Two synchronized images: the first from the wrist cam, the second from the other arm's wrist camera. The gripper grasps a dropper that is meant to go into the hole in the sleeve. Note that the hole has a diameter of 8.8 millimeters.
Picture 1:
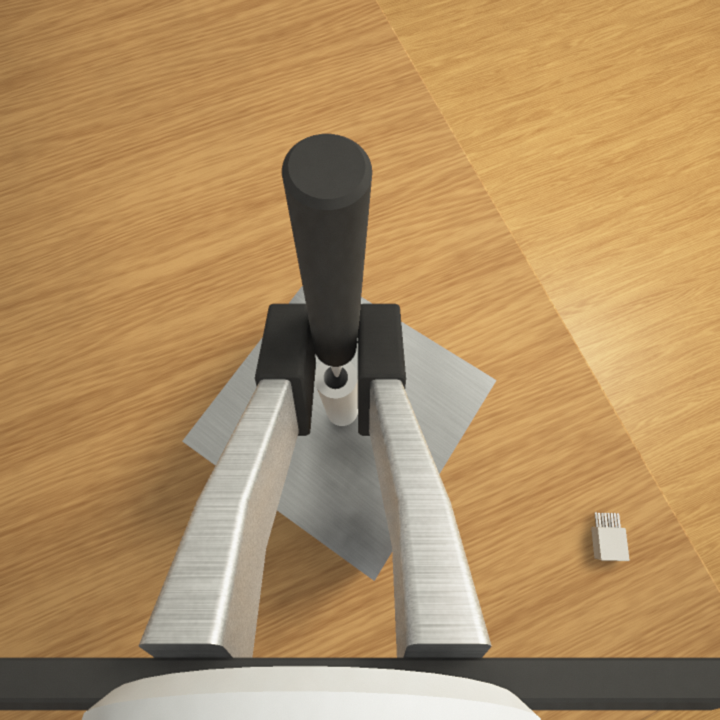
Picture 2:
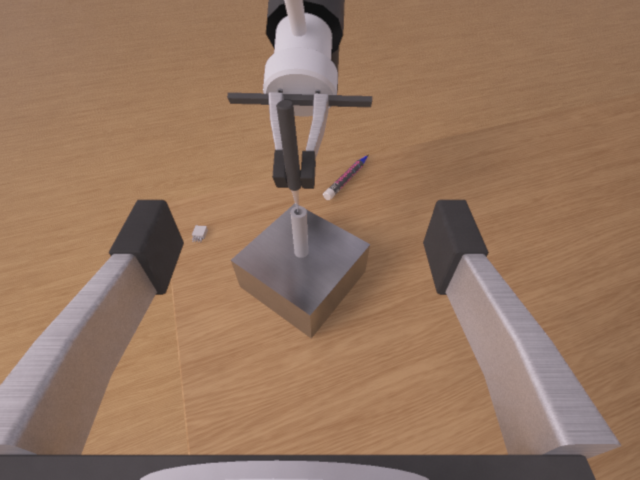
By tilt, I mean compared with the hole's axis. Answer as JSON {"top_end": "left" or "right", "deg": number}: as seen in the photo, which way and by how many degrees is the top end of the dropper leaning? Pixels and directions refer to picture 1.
{"top_end": "right", "deg": 2}
